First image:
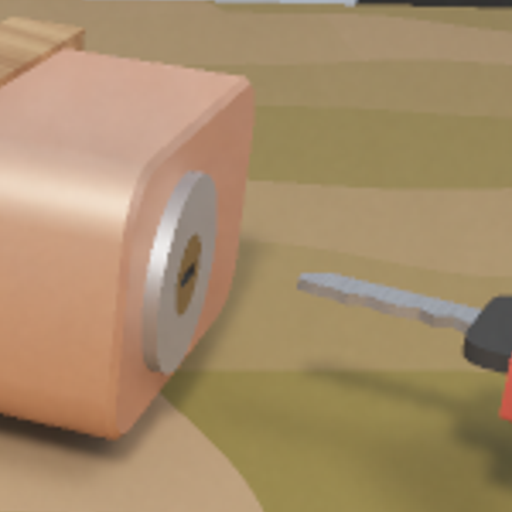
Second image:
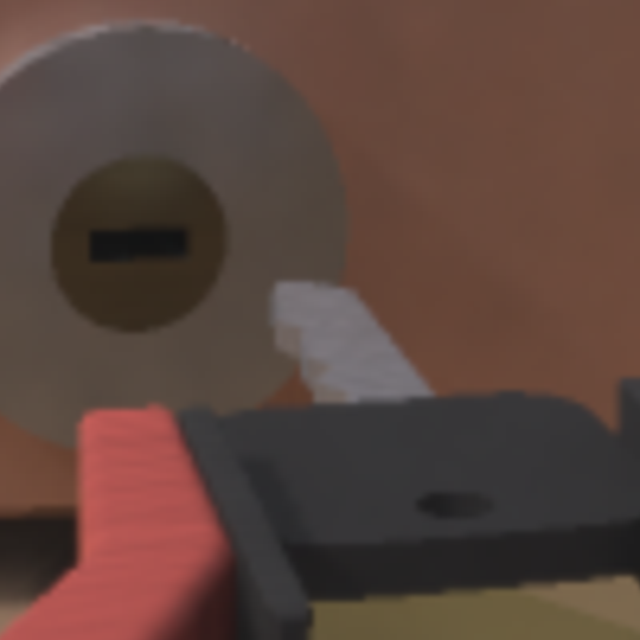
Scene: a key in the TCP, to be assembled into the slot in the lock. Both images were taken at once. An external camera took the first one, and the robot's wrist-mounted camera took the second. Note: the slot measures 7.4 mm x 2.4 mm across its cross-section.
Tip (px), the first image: x=300, y=281
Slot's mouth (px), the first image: x=188, y=274
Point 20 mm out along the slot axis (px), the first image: x=315, y=300
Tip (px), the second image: x=291, y=296
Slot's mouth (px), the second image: x=139, y=244
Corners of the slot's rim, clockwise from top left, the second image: x=88, y=230, x=190, y=226, x=189, y=258, x=88, y=262
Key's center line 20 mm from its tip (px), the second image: x=353, y=385
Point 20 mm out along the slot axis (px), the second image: x=217, y=318
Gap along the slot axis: 1.6 cm
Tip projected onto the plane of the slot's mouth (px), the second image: x=222, y=238
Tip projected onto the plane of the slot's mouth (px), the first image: x=199, y=261
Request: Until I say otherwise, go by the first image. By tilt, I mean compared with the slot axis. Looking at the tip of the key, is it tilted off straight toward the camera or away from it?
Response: Away
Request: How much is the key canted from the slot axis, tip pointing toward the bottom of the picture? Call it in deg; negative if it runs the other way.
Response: -3
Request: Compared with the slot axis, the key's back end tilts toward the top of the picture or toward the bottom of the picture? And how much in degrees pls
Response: Down, 3°
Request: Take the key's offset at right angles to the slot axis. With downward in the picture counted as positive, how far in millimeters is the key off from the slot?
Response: -2 mm
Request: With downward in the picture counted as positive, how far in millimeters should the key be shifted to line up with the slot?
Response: +2 mm
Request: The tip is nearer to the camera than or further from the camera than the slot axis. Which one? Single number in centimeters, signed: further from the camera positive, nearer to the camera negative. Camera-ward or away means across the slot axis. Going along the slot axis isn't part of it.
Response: 0.6
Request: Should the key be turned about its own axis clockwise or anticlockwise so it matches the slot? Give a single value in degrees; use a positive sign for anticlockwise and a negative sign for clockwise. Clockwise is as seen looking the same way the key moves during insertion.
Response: -2
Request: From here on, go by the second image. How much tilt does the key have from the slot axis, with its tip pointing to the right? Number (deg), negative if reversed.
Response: 7
